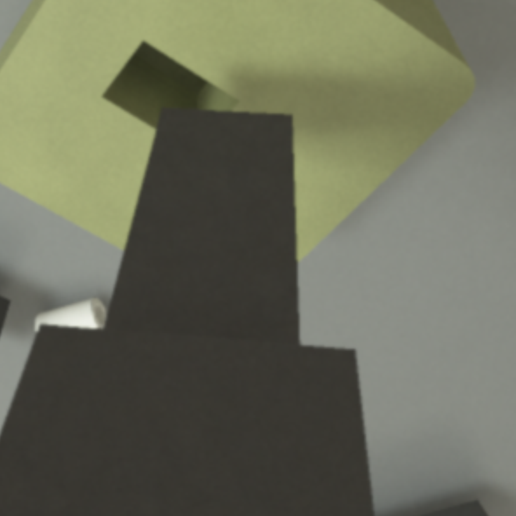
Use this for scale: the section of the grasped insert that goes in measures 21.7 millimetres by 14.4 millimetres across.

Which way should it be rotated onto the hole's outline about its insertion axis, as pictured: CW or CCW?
CW
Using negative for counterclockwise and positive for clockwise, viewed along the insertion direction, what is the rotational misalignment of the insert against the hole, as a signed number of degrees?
-35°
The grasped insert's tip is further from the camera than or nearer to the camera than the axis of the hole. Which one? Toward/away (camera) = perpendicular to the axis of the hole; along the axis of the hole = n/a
nearer
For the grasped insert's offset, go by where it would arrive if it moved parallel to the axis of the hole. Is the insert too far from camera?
No
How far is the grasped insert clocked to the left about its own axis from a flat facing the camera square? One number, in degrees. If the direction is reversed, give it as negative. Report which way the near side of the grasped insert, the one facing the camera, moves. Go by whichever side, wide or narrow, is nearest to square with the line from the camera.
4
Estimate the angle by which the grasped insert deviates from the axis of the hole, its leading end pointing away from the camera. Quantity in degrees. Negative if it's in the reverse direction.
3
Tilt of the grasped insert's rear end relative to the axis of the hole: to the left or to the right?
left
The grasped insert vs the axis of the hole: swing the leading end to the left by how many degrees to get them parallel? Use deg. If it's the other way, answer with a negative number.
4
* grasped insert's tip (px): [225, 148]
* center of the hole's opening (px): [170, 98]
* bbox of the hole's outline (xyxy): [100, 39, 240, 153]
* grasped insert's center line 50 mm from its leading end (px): [202, 358]
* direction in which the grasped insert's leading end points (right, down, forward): [0.13, -0.49, 0.86]
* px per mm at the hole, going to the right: 5.2
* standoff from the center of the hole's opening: 18 mm
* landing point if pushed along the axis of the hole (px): [224, 94]
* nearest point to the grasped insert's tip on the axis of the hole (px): [165, 152]
